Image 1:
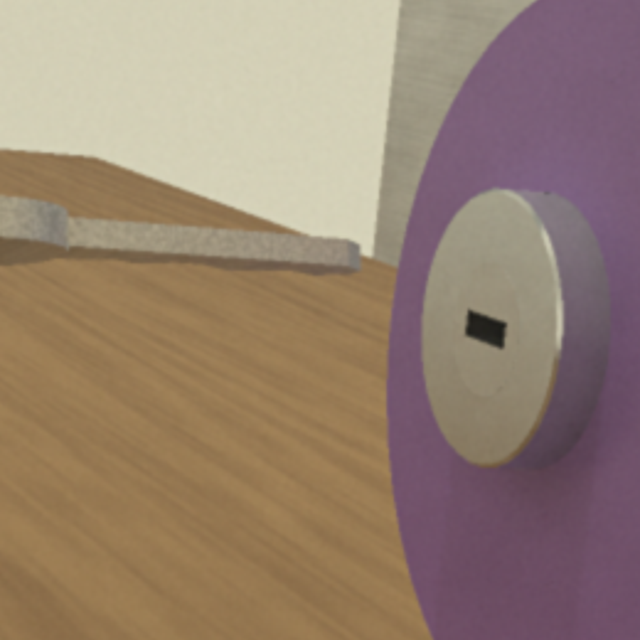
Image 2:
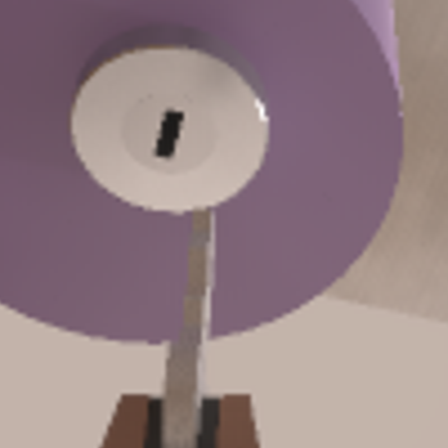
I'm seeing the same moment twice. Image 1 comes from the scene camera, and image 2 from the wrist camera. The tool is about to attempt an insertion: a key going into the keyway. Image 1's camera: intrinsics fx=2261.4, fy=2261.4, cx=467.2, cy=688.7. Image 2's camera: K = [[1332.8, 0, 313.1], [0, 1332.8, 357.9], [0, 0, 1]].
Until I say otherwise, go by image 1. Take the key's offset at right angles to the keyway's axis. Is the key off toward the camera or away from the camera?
toward the camera
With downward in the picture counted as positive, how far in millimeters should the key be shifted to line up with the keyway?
+6.5 mm
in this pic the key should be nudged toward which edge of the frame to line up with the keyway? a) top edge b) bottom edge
b
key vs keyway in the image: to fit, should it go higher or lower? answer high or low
low
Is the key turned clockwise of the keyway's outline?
No.
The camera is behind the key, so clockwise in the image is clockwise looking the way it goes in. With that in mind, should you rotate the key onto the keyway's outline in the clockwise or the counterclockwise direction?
Rotate it in the clockwise direction.
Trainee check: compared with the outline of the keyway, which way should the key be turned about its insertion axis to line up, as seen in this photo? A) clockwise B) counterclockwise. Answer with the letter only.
A
